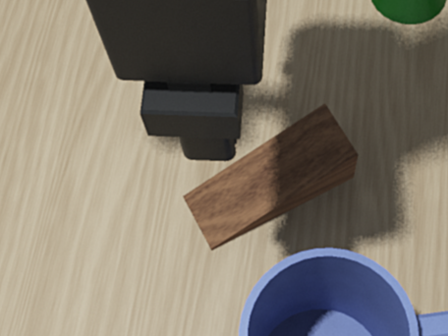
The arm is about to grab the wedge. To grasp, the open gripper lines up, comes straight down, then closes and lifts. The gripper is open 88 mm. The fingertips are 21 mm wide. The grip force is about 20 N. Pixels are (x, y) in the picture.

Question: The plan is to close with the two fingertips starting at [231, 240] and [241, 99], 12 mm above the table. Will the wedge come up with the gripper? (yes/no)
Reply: no
